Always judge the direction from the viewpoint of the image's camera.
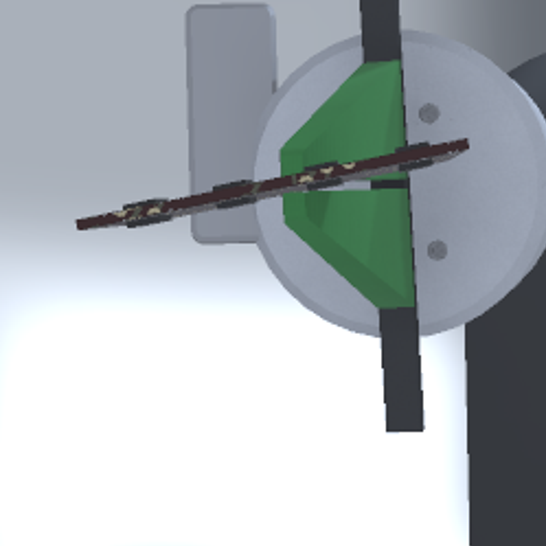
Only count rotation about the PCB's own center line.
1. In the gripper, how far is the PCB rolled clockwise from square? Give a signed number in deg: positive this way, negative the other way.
-8

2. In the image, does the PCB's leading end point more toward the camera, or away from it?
toward
